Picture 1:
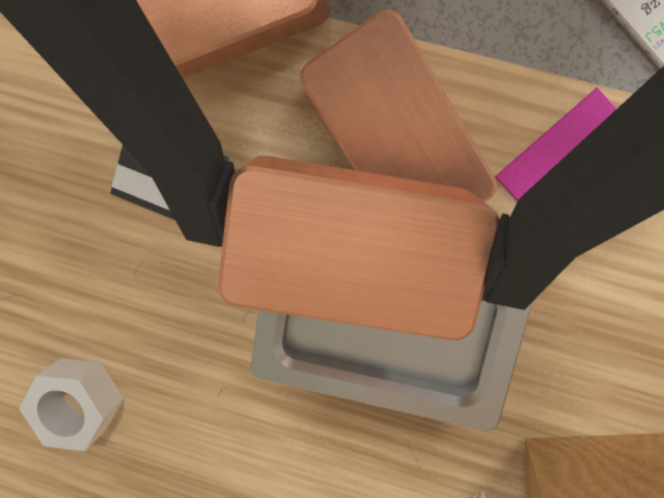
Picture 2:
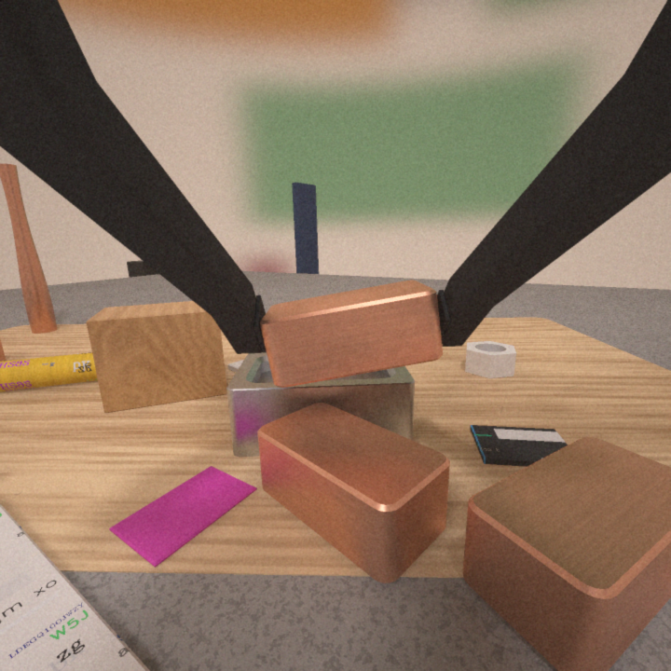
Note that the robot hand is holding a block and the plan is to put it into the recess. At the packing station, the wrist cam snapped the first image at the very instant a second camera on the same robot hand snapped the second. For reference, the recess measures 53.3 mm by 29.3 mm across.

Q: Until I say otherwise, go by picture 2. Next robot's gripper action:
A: Tilt the block's rear end 9 degrees to the right, pivoting on its leading end. Move the block 12.6 mm to the left and 26.0 mm further from the camera. Then guide it straight in.
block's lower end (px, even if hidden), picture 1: (353, 232)
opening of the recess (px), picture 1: (385, 330)
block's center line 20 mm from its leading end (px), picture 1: (356, 256)
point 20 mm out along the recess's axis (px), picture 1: (379, 363)
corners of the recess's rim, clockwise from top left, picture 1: (293, 256), (502, 299), (475, 403), (278, 359)
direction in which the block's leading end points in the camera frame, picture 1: [0.01, -0.27, 0.96]
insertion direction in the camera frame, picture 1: [0.15, -0.24, 0.96]
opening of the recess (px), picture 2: (321, 365)
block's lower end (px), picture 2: (355, 359)
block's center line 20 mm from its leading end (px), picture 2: (345, 301)
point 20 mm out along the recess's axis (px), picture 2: (319, 317)
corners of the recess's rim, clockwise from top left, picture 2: (261, 356), (380, 352), (392, 376), (249, 381)
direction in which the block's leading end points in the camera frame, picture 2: [0.17, 0.95, 0.26]
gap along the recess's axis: 10.8 mm
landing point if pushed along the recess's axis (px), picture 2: (355, 390)
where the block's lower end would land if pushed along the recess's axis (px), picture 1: (358, 223)
